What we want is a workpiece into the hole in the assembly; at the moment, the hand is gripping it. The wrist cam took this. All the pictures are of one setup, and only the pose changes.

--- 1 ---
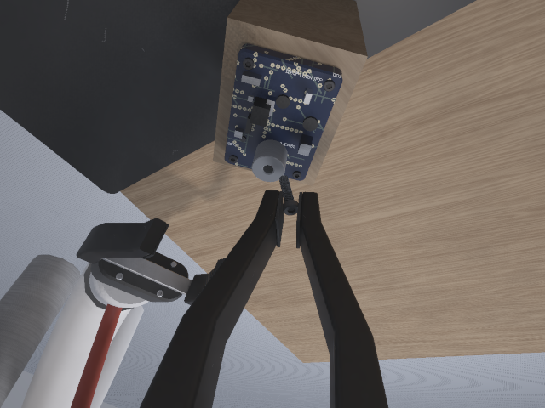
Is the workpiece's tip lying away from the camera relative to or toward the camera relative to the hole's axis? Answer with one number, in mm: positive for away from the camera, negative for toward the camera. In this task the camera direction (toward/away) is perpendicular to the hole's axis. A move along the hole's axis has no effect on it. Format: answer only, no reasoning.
+0.9

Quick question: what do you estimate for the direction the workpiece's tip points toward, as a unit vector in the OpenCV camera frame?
[-0.14, -0.71, 0.69]

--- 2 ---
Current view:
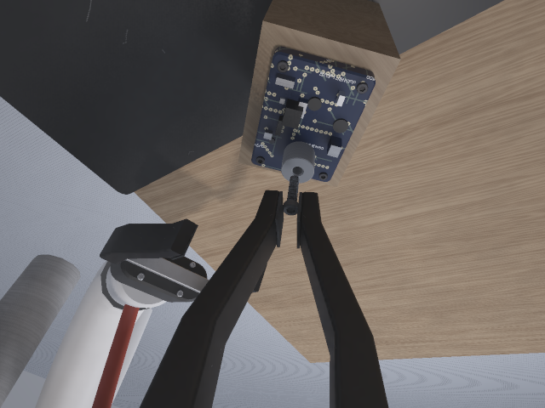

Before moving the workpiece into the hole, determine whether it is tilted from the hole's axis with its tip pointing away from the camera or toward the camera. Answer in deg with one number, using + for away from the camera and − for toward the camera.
0

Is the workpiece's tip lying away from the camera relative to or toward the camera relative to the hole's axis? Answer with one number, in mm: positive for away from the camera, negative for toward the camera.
+0.6

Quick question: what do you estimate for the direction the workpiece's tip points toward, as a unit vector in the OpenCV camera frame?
[0.13, -0.71, 0.70]
